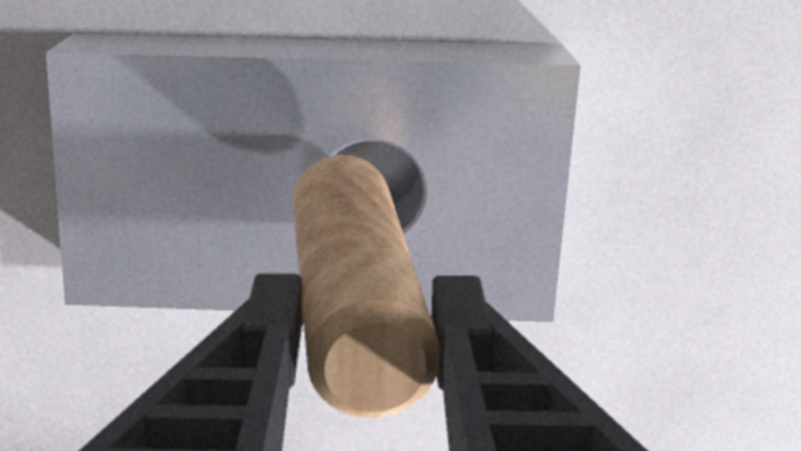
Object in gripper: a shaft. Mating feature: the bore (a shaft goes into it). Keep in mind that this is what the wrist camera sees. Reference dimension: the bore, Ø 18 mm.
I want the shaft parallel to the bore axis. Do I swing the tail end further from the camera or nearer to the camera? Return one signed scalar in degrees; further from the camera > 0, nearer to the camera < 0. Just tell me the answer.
-1
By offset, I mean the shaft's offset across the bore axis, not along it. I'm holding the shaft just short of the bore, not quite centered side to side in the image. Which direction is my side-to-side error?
Leftward.
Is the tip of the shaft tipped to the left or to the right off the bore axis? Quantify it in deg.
Left, 6 deg
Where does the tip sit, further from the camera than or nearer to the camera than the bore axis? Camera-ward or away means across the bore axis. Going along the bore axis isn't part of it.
Nearer
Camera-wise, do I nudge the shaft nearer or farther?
farther
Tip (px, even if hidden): (340, 196)
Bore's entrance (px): (370, 192)
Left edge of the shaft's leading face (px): (304, 196)
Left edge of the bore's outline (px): (318, 190)
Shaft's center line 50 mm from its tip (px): (369, 338)
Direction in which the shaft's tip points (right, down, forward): [-0.04, -0.39, 0.92]
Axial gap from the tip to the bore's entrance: 8 mm
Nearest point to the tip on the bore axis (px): (370, 208)
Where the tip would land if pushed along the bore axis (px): (341, 181)
